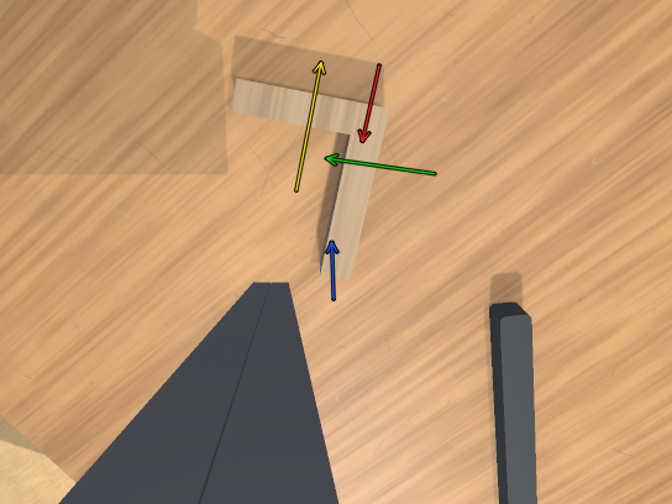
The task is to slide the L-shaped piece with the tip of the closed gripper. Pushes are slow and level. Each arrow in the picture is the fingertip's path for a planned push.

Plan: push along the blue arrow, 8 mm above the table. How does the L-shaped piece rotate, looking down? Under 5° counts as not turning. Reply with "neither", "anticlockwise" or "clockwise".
neither

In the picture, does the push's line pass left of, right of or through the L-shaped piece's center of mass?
Through it

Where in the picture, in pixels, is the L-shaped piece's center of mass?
[329, 159]

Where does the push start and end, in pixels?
From [333, 299] to [331, 242]
